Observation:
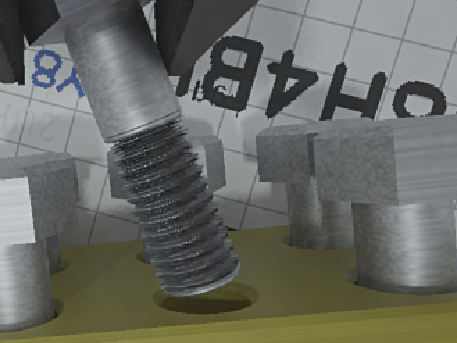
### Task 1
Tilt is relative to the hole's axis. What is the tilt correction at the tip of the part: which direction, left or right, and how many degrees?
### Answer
Left, 15°
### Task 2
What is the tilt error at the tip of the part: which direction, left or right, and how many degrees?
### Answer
Right, 15°
